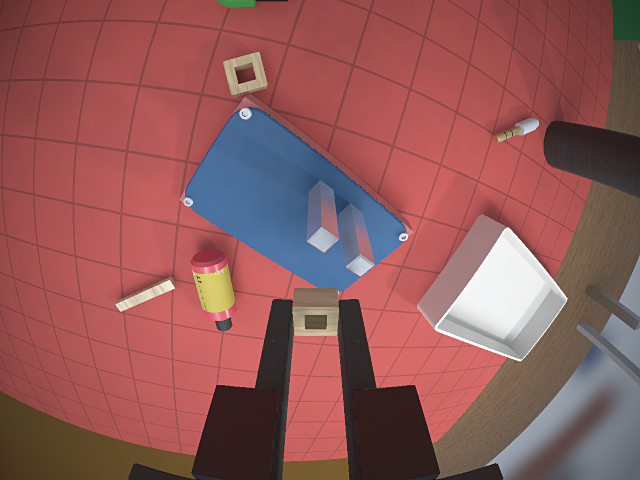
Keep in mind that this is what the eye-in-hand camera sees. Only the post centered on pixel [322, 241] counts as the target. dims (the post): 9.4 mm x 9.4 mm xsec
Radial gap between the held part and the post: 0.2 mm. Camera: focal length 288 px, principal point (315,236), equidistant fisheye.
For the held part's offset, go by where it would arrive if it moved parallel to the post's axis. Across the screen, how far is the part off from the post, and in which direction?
3.4 mm to the left

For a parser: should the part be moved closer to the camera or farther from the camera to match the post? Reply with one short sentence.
It should be moved closer to the camera.

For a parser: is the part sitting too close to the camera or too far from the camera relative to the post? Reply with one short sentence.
It is too far from the camera.

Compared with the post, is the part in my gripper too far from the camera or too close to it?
It's too far from the camera.

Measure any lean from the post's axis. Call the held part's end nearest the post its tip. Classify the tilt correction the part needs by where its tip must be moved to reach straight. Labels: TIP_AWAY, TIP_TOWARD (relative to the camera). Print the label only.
TIP_TOWARD

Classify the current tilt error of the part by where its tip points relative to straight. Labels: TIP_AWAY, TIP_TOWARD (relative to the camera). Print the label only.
TIP_AWAY
